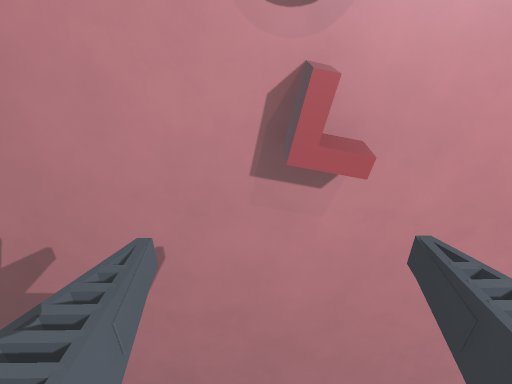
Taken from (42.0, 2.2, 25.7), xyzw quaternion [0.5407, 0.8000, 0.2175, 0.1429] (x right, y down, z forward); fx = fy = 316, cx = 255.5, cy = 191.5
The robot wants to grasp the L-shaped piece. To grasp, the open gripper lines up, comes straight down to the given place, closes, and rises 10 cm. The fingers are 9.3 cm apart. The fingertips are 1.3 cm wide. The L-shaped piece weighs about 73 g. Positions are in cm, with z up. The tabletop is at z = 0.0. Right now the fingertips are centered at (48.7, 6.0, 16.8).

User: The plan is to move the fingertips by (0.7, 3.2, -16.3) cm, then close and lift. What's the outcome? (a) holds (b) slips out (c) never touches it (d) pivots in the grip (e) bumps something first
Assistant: e
